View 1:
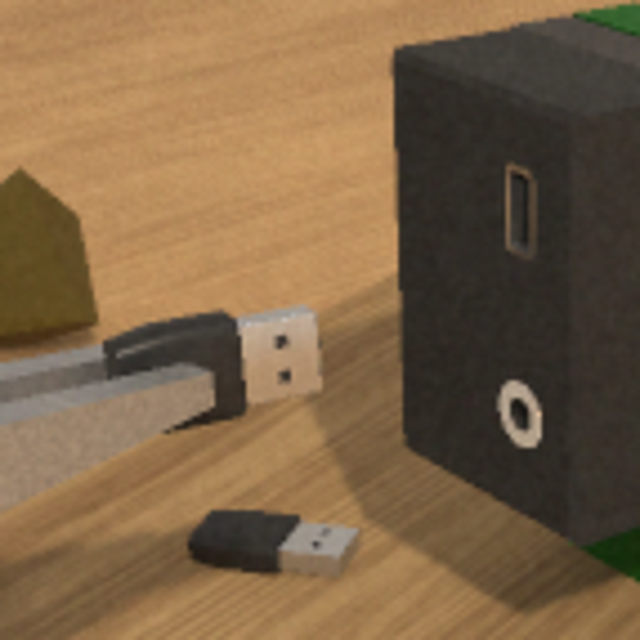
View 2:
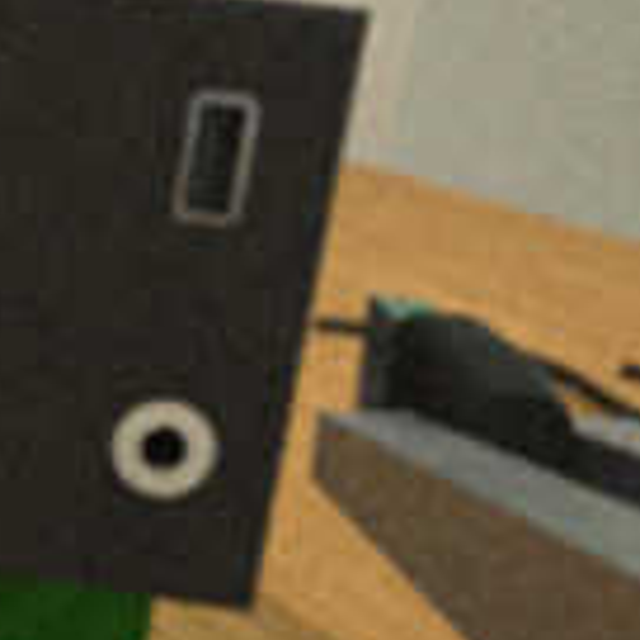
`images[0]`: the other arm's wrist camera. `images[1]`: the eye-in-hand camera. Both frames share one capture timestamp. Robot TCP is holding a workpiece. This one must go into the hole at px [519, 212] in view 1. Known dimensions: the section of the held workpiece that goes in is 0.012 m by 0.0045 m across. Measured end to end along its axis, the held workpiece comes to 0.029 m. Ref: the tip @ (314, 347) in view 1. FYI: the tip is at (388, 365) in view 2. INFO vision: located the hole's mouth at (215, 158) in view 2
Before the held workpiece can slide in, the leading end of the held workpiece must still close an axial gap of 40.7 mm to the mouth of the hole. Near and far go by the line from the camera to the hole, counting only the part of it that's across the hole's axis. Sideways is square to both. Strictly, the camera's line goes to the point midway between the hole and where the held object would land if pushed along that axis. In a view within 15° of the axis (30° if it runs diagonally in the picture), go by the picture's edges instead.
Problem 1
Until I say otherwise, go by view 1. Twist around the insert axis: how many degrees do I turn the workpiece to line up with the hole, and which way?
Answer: 4°, clockwise

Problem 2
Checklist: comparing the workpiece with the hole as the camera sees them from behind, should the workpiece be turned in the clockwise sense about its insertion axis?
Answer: Yes

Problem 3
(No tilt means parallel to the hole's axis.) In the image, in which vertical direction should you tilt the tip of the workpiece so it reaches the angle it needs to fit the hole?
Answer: Up

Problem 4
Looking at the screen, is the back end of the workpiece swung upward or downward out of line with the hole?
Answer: upward

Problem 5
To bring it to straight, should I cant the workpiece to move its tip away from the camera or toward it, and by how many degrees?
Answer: Tip away from the camera, 8°

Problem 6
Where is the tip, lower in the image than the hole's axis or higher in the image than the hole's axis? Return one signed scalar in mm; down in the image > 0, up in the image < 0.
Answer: 12.2

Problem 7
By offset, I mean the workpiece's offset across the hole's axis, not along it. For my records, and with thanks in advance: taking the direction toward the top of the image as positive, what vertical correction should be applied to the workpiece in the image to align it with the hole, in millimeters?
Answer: +12.2 mm
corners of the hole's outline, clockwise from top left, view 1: (509, 169), (529, 177), (529, 255), (509, 246)
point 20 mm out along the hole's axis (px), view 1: (413, 237)
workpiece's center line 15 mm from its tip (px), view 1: (214, 367)
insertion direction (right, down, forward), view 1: [0.72, -0.27, 0.64]
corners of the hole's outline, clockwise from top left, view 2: (202, 100), (249, 106), (229, 216), (182, 210)
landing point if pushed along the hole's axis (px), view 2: (237, 261)
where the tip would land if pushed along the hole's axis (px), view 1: (537, 288)
